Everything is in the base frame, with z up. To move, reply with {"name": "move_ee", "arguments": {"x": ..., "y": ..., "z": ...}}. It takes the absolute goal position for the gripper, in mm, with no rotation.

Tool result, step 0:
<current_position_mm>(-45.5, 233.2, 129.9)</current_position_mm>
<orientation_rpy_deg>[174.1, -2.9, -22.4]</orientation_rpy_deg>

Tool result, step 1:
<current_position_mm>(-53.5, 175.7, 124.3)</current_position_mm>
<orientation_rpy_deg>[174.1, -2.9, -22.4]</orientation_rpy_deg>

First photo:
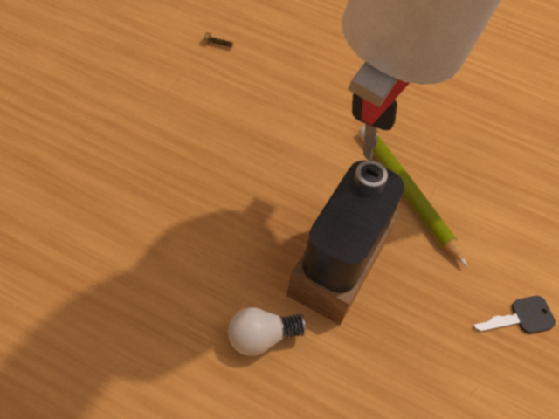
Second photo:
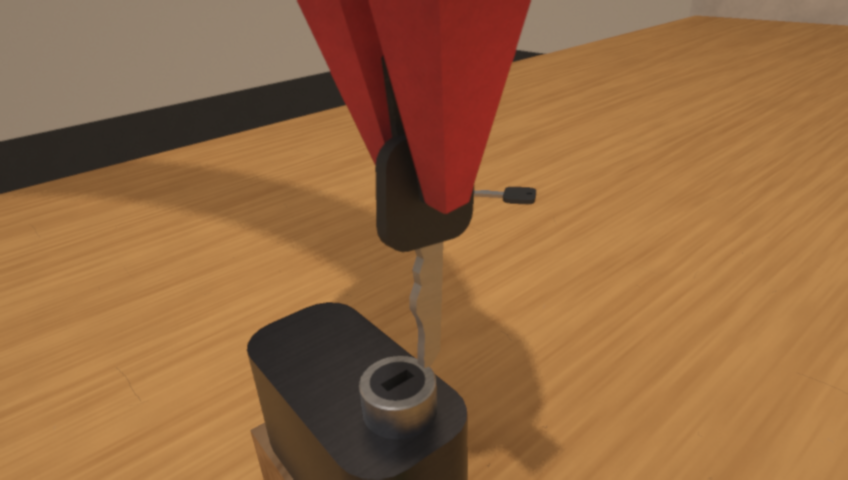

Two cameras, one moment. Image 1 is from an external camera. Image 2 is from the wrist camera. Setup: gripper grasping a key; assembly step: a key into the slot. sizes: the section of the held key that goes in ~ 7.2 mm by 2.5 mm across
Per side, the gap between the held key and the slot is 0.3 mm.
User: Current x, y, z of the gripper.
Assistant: (-53.5, 175.7, 124.3)
